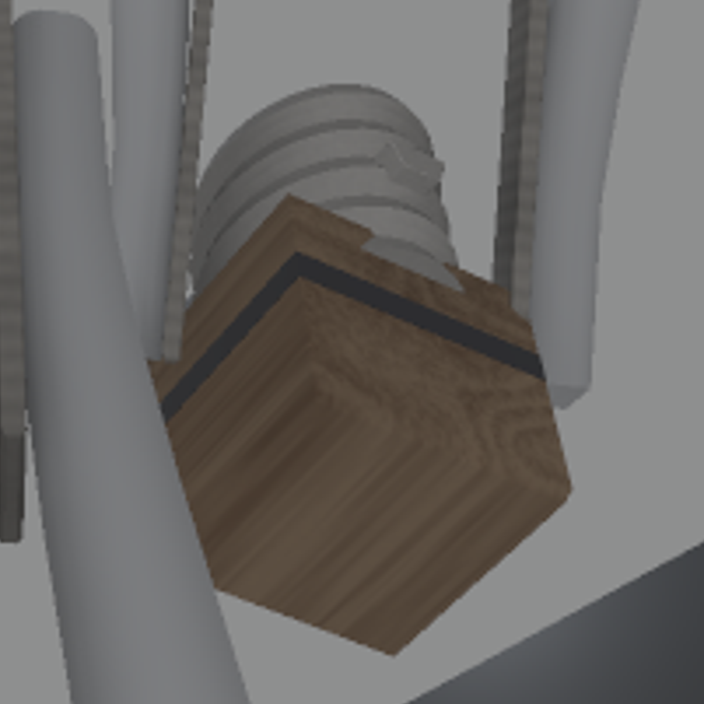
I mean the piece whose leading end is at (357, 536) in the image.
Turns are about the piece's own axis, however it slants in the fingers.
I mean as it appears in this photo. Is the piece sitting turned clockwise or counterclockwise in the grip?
clockwise
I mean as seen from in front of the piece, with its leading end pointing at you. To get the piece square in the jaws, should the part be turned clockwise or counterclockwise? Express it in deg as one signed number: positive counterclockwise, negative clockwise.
27
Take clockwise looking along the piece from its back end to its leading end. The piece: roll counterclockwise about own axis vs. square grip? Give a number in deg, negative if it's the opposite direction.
27
